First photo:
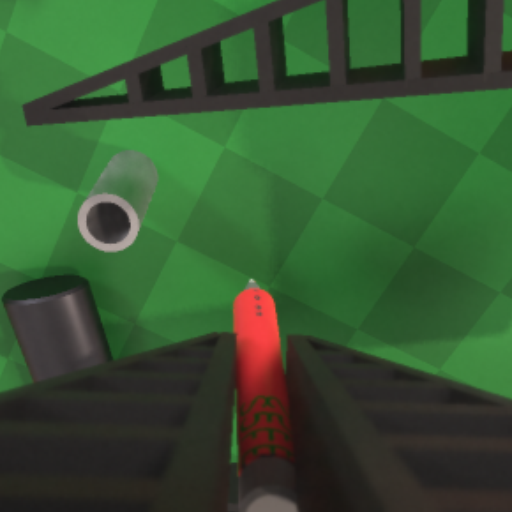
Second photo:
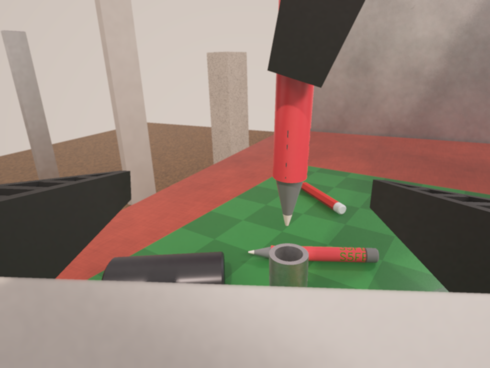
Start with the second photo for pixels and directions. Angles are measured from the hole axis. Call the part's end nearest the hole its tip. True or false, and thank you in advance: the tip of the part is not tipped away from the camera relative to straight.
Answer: False
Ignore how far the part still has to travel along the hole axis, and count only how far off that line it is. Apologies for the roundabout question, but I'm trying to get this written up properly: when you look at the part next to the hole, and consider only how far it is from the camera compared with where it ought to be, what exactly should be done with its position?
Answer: Move it farther from the camera
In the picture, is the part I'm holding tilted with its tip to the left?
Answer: Yes
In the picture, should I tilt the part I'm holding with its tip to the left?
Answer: No
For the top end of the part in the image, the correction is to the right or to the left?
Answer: left
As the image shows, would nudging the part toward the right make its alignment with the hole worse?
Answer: No
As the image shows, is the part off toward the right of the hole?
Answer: No
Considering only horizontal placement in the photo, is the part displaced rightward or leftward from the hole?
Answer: It's displaced leftward.
